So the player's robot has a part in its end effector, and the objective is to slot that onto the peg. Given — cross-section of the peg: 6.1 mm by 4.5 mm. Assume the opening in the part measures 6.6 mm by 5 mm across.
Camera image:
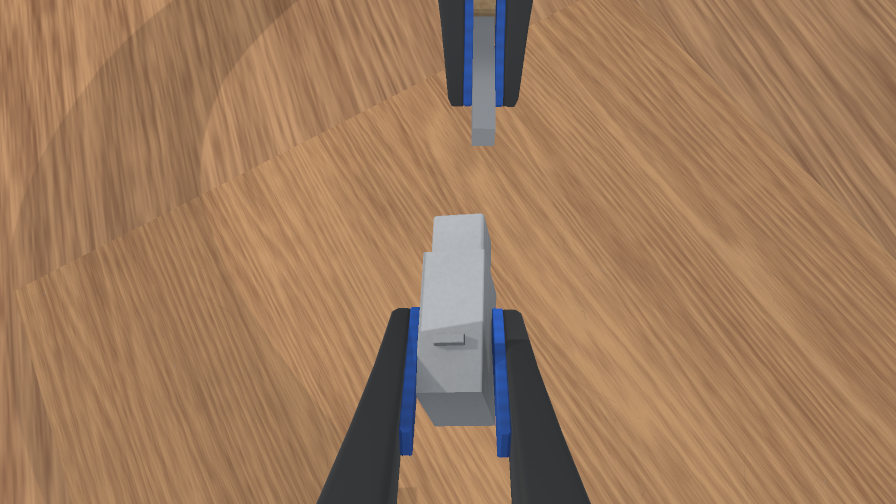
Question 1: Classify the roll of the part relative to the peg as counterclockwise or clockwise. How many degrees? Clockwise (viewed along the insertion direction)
10° counterclockwise
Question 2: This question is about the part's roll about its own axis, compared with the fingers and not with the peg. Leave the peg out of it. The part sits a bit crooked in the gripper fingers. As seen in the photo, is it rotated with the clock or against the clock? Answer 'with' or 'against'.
against
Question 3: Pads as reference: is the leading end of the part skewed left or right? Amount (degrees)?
1° right
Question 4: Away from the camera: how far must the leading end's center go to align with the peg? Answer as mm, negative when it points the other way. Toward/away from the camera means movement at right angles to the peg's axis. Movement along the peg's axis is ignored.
6
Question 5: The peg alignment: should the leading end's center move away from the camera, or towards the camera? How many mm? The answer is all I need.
6 mm away
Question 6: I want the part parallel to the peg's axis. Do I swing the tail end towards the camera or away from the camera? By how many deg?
5° away
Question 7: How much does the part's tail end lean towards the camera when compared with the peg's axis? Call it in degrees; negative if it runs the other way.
5
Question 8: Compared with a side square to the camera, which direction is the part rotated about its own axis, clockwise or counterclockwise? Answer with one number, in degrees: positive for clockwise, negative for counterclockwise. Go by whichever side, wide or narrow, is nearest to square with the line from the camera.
-10
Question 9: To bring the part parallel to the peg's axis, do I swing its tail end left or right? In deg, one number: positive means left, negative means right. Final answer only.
-1
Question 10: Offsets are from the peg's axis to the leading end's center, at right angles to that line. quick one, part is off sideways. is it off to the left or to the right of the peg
to the left
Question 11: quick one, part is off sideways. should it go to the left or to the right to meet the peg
to the right
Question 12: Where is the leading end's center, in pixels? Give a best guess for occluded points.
x=463, y=229
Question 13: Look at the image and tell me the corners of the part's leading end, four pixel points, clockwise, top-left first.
x=433, y=215, x=484, y=212, x=491, y=243, x=443, y=245
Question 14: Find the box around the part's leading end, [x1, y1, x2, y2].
[433, 212, 491, 245]
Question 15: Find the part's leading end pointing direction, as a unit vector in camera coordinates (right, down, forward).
[0.04, -0.87, 0.50]
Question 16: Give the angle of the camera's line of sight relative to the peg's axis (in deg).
57
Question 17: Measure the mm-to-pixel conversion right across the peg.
5.1
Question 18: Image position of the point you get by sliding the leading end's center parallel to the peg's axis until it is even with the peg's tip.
x=464, y=121
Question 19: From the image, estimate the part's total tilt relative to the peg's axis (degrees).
5
